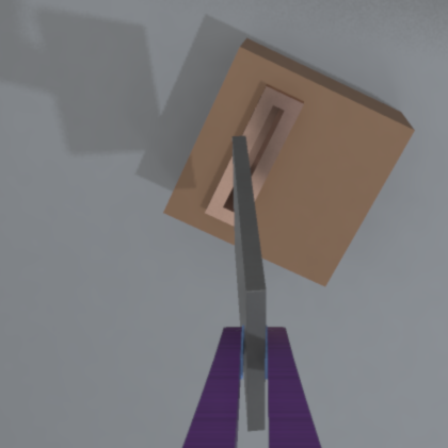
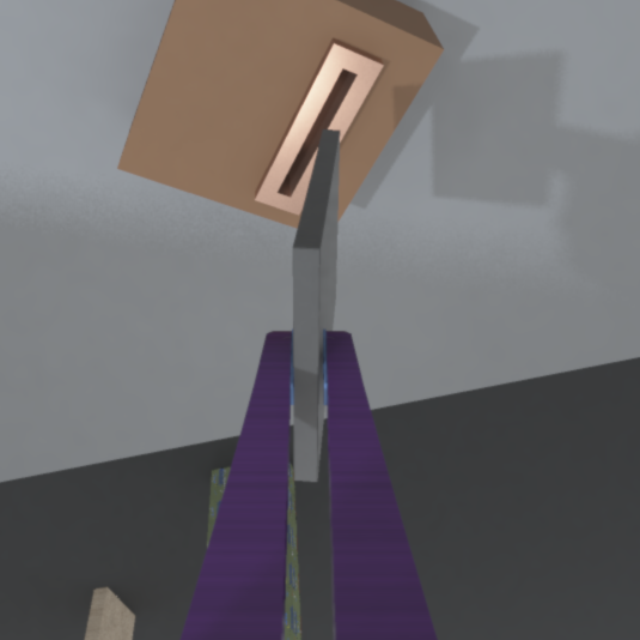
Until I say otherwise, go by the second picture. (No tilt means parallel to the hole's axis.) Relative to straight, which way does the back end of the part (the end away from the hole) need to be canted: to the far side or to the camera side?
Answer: Far side
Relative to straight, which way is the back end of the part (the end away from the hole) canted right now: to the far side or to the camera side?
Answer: Camera side
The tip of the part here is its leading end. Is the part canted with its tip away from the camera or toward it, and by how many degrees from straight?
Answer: Tip away from the camera, 15°
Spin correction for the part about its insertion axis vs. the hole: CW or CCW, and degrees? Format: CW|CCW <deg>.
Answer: CW 25
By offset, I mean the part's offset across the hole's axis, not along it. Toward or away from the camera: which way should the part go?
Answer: Toward the camera
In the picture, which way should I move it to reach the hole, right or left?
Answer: left
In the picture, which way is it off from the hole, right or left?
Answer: right
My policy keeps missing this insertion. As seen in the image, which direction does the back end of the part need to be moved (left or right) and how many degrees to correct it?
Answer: Right, 7 degrees
